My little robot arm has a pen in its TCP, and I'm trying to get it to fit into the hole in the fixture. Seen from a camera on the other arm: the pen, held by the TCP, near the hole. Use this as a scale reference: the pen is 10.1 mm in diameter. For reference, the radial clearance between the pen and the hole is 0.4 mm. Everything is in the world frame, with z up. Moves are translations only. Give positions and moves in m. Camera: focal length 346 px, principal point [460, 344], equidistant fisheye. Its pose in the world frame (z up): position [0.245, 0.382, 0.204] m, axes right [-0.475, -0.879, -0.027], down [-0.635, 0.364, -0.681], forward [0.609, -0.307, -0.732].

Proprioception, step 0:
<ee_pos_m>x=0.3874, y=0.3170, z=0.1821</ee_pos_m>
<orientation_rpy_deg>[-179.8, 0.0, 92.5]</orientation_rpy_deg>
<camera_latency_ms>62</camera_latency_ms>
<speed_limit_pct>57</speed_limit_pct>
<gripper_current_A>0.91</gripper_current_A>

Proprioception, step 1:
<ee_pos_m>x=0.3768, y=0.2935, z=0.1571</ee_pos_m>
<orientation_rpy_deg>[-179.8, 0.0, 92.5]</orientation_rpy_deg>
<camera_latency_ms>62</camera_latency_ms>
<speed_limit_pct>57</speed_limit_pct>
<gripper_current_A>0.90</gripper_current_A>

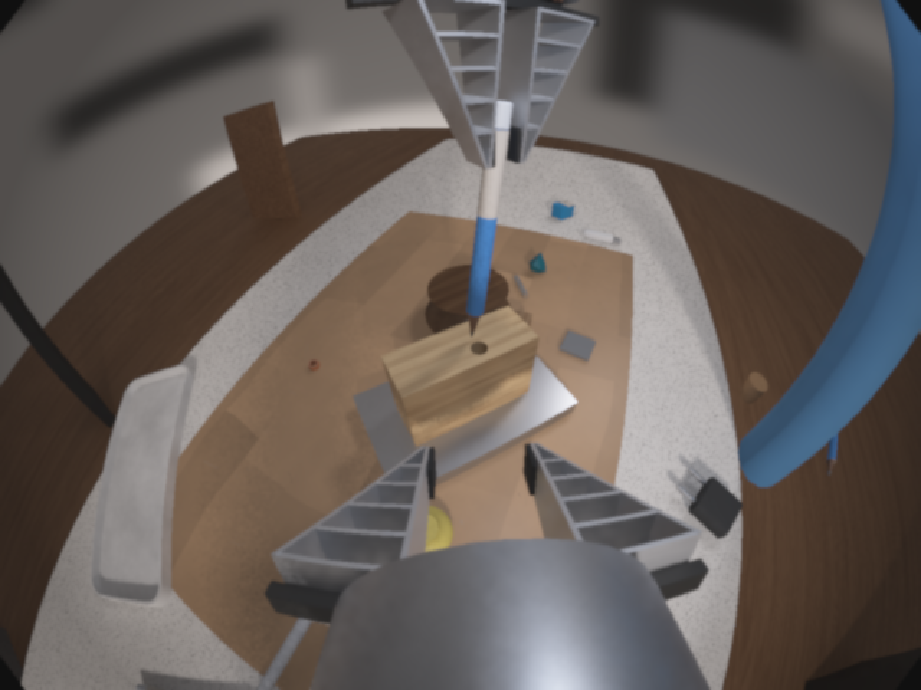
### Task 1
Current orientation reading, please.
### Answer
[-179.8, 0.0, 92.5]
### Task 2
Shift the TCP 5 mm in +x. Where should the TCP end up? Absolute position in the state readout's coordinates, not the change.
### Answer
x=0.3818, y=0.2935, z=0.1571
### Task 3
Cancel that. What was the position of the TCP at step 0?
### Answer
x=0.3874, y=0.3170, z=0.1821
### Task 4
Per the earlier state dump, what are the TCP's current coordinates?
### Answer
x=0.3768, y=0.2935, z=0.1571
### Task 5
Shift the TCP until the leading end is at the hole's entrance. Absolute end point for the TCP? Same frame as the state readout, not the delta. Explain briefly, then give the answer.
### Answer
Now at x=0.3768, y=0.2935, z=0.1571
Move by x=-0.0082, y=-0.0006, z=-0.0029
x: 0.3768 - 0.0082 = 0.3686
y: 0.2935 - 0.0006 = 0.2929
z: 0.1571 - 0.0029 = 0.1542
Answer: x=0.3686, y=0.2929, z=0.1542
